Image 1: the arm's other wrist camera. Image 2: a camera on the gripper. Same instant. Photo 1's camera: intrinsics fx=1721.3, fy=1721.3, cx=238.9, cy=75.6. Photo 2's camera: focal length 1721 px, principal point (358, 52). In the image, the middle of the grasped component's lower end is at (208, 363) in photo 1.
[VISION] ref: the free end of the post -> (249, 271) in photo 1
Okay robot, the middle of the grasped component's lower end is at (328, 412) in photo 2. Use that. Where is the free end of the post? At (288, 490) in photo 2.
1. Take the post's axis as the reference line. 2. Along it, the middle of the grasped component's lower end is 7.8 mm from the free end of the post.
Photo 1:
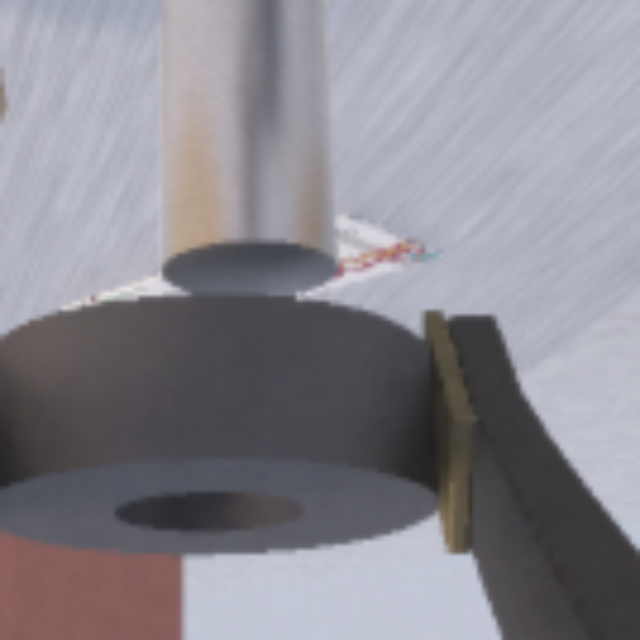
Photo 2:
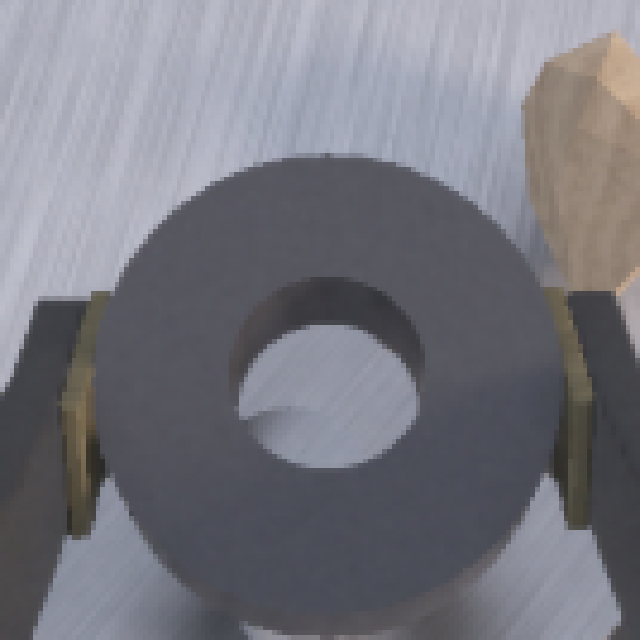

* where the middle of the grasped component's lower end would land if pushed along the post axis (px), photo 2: (328, 430)

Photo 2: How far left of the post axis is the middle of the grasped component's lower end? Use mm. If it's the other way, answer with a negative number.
-4

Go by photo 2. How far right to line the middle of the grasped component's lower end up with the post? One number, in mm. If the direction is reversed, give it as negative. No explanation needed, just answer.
-4
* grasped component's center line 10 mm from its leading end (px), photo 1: (209, 457)

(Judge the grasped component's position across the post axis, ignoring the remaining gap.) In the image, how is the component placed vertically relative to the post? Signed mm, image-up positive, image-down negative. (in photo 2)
+7 mm

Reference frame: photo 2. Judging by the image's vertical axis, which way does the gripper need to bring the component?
Down
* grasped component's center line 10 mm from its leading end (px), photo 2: (327, 386)
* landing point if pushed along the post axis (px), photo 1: (207, 292)
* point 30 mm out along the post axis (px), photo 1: (256, 565)

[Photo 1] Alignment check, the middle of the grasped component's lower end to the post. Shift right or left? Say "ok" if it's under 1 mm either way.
right

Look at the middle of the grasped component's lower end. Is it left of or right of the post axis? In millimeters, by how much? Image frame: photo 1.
5 mm left
